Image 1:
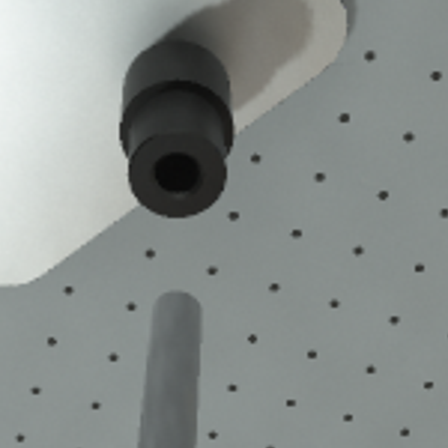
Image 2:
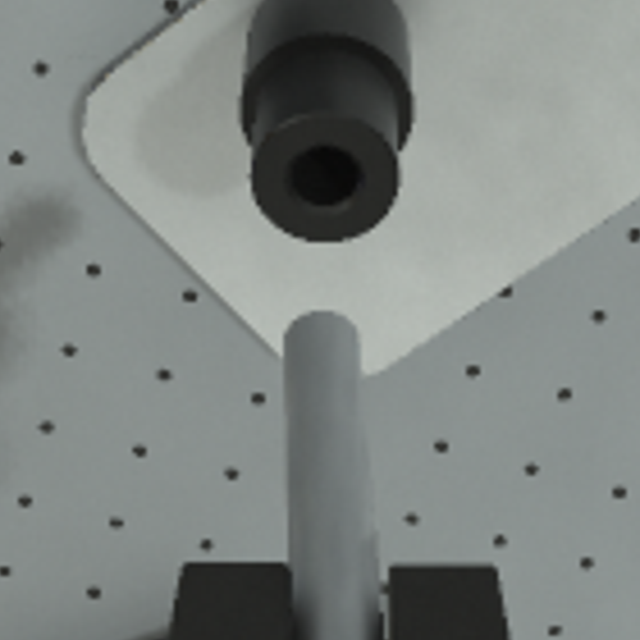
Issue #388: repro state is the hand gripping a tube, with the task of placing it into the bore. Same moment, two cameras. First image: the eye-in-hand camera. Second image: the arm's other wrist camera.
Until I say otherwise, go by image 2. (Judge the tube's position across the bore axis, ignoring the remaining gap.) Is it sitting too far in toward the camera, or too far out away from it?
Too far in toward the camera
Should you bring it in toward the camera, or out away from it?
Out away from it
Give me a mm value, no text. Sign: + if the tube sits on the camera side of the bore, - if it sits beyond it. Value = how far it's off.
3.0
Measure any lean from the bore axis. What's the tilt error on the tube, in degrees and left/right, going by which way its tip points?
3° left
